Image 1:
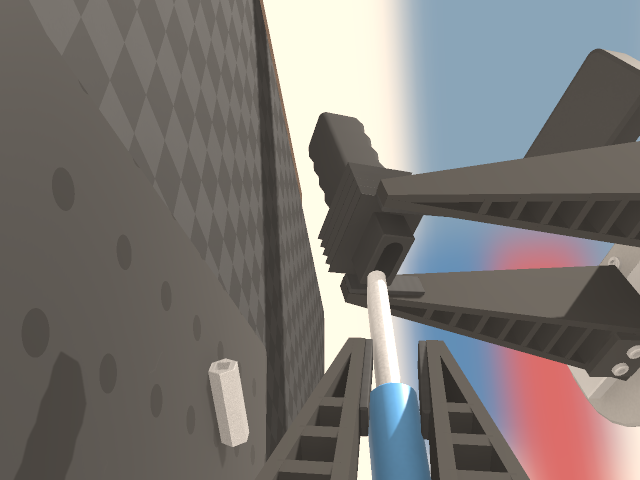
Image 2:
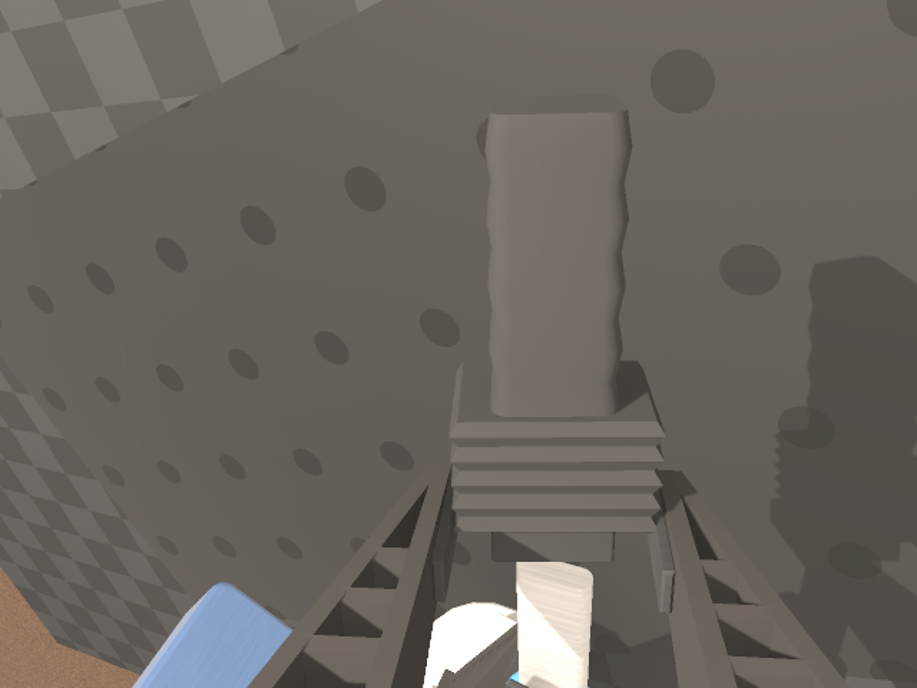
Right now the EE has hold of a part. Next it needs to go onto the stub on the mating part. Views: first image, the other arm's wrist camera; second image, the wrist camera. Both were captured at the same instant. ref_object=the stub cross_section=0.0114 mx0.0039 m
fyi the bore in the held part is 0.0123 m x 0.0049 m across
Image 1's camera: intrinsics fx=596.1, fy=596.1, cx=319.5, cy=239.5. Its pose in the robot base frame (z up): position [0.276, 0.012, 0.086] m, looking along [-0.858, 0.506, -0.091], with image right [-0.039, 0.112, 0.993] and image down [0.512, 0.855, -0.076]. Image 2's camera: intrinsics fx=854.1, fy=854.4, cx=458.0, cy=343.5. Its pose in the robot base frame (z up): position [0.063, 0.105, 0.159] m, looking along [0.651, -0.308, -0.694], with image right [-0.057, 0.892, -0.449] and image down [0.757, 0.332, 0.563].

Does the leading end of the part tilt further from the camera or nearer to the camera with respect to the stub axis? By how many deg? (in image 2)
11° nearer
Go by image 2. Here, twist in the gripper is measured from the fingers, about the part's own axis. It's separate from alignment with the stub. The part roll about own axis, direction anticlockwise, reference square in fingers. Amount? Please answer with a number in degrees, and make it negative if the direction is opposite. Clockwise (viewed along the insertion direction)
3
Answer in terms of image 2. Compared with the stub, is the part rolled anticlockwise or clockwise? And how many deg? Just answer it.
20° anticlockwise
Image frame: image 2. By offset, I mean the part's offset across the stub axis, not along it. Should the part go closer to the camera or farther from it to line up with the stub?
Farther
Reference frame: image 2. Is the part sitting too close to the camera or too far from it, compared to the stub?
Too close
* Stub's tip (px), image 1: [376, 289]
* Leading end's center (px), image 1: [387, 262]
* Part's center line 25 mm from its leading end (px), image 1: [360, 198]
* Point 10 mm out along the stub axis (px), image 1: [372, 260]
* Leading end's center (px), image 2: [551, 543]
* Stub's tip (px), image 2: [554, 571]
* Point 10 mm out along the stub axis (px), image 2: [554, 522]
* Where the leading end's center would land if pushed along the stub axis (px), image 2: [550, 590]
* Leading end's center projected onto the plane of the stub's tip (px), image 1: [391, 290]
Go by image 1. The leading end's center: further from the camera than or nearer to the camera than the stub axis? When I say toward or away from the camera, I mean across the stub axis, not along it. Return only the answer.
Further
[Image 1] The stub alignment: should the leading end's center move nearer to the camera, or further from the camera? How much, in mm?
1.0 mm nearer
